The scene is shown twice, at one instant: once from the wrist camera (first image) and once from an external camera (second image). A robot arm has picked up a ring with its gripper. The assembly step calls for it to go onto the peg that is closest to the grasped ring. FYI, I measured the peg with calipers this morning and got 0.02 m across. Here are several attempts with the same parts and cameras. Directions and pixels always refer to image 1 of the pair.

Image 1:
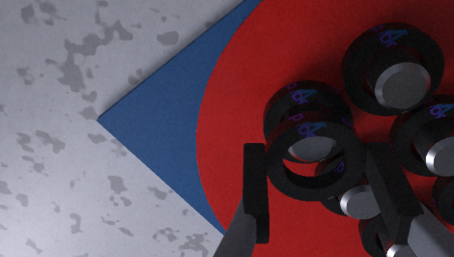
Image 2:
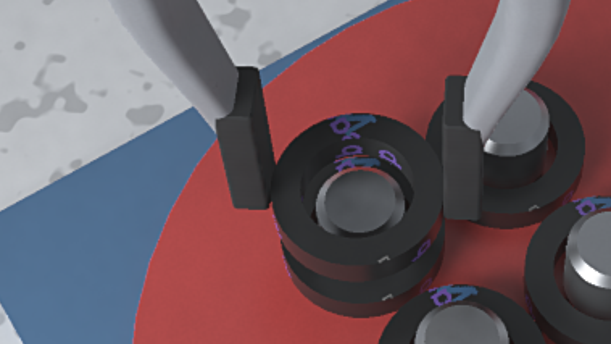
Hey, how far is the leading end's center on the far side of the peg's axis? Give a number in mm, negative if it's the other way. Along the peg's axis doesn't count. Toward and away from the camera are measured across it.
1.9
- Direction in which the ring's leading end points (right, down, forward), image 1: [0.05, -0.47, 0.88]

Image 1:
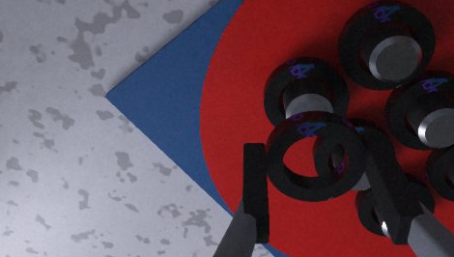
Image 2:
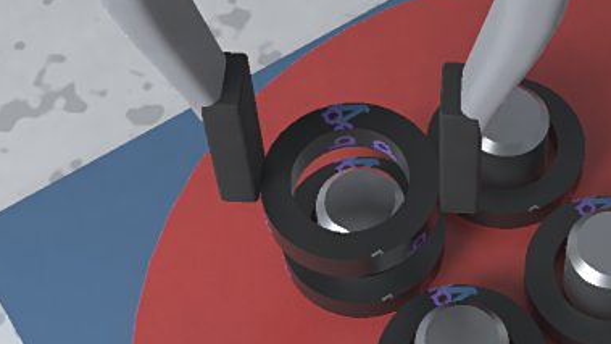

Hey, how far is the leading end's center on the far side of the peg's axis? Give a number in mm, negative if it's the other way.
7.1

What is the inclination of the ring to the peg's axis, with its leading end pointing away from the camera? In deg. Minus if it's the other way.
0
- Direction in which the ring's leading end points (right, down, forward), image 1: [0.07, -0.47, 0.88]

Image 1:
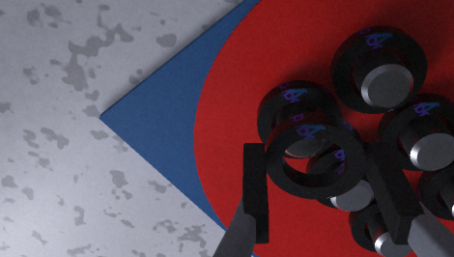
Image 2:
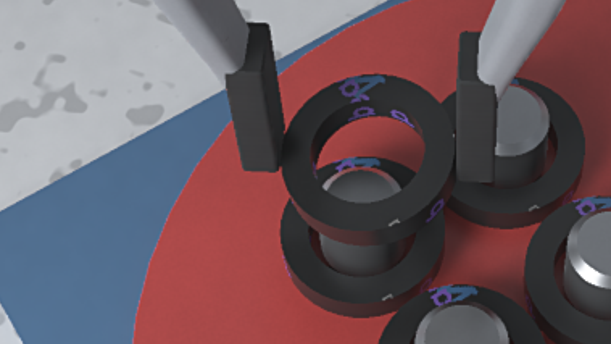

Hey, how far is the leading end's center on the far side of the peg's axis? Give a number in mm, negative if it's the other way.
-2.1

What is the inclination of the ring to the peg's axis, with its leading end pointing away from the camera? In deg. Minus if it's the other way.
-2
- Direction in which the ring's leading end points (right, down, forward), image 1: [0.16, -0.54, 0.83]

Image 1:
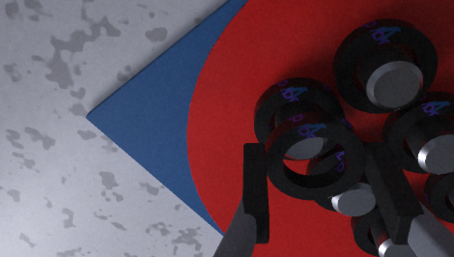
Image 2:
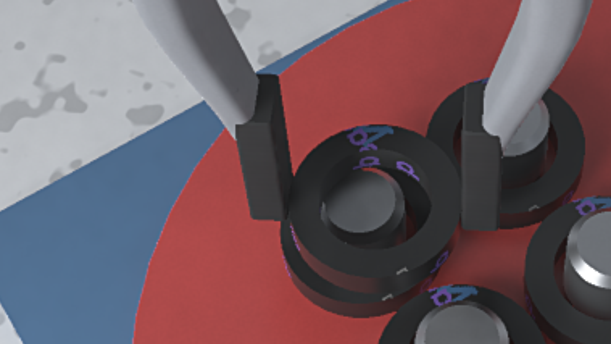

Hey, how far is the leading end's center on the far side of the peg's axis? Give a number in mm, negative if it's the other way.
4.4

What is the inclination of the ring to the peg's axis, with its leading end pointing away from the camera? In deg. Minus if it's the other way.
0
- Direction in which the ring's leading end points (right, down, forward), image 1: [0.05, -0.51, 0.86]
